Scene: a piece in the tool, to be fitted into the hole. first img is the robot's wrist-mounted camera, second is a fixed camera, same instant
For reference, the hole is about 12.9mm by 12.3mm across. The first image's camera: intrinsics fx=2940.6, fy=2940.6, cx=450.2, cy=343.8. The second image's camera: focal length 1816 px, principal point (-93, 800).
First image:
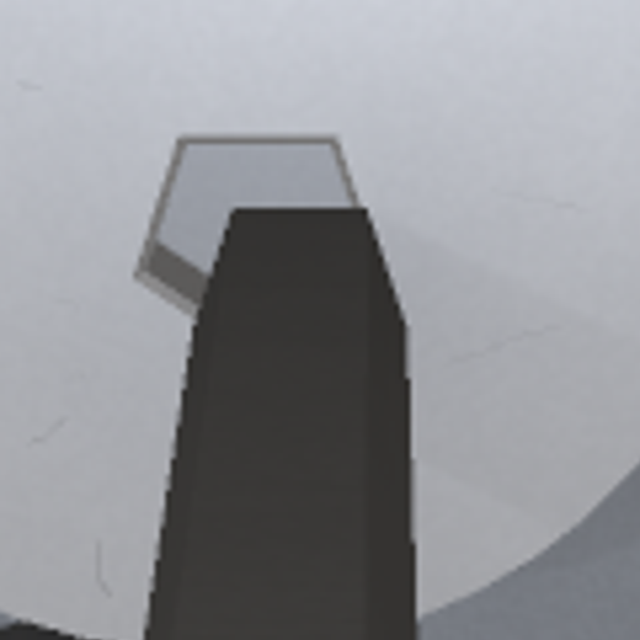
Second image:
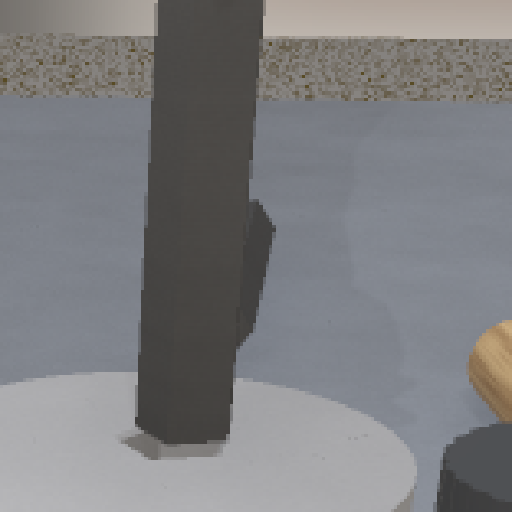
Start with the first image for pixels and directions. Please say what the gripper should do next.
Move the piece 2.6 mm left and 3.0 mm closer to the camera. Then slide it straight in.
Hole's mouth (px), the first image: (259, 240)
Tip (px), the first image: (300, 295)
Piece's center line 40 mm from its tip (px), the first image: (279, 609)
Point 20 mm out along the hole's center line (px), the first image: (245, 371)
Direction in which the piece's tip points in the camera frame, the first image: [-0.03, -0.36, 0.93]
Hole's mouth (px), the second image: (174, 439)
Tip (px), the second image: (186, 428)
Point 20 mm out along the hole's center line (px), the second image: (184, 277)
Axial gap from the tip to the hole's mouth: 0.1 mm
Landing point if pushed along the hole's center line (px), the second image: (186, 429)
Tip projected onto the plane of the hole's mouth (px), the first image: (300, 294)
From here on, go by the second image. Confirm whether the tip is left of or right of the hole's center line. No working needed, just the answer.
Right
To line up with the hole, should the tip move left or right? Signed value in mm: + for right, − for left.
-1.5
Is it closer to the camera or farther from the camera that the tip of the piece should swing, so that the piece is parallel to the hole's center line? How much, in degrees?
0°
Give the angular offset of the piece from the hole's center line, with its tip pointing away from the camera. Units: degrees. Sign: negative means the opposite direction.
0
